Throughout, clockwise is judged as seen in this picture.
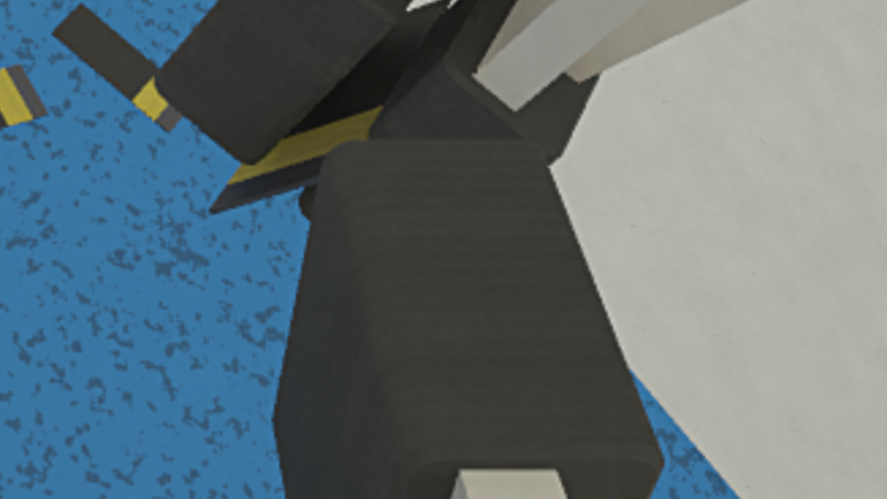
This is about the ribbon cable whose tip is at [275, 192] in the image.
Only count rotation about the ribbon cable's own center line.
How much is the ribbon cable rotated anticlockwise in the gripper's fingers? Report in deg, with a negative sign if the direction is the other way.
-24
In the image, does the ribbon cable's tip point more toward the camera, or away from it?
toward
